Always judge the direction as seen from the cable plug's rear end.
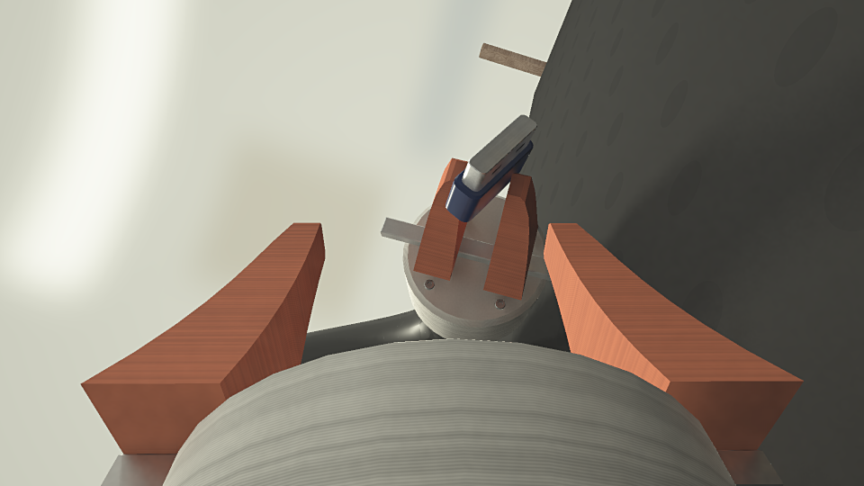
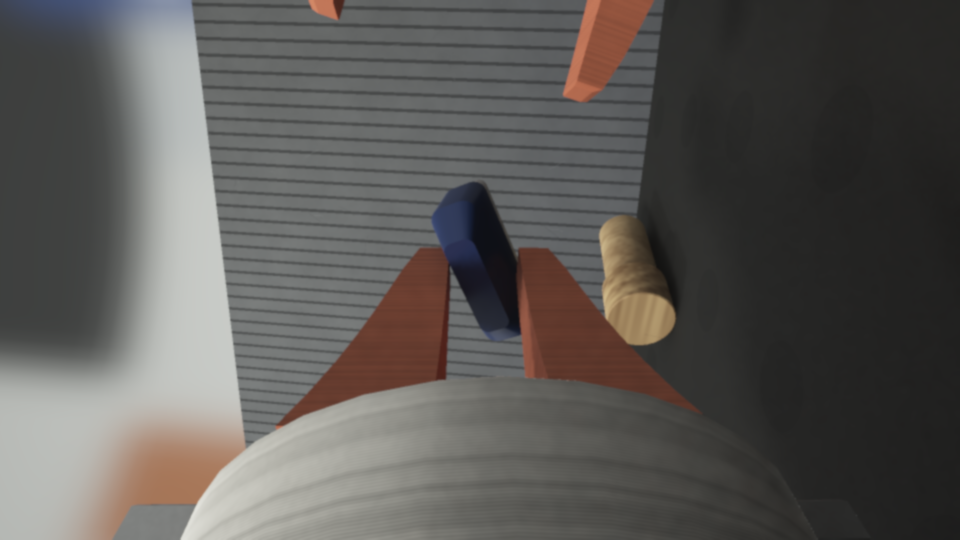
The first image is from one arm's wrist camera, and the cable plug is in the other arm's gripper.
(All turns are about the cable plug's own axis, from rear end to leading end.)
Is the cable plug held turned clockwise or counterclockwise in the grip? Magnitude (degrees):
24° counterclockwise
